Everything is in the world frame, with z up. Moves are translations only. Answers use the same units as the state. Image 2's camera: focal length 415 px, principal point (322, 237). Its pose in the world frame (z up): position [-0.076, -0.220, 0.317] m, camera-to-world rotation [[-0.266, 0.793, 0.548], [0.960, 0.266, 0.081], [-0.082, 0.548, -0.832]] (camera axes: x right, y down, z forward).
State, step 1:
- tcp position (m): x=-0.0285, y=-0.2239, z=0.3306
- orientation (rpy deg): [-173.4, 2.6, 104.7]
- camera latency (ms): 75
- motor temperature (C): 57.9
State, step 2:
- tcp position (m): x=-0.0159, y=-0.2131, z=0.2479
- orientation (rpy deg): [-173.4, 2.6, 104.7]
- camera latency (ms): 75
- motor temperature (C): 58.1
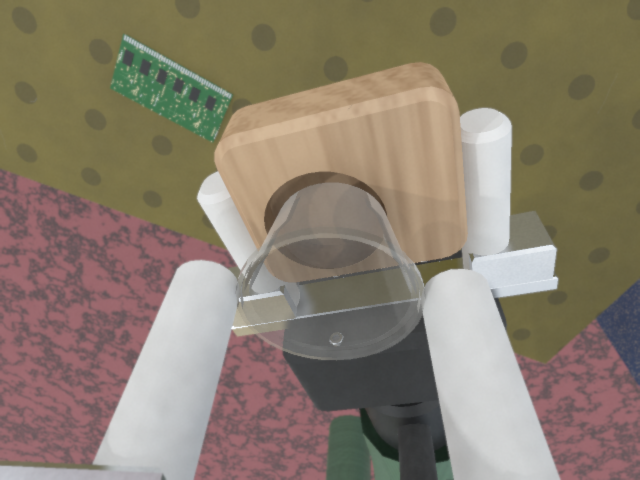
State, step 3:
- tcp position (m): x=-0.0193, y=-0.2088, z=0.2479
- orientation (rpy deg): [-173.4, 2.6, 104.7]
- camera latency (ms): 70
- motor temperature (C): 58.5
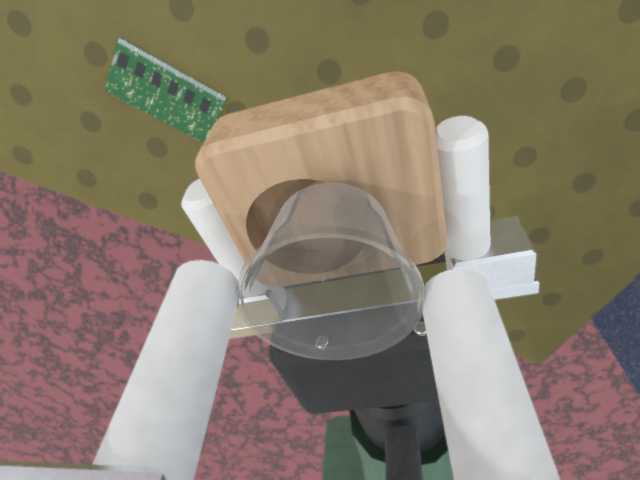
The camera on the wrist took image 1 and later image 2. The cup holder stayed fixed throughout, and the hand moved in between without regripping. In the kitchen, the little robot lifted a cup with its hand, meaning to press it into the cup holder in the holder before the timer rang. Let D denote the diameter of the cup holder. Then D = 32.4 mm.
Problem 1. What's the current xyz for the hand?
x=-0.0193, y=-0.2088, z=0.2479
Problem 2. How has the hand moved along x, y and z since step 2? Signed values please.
x=-0.0034, y=0.0043, z=0.0000
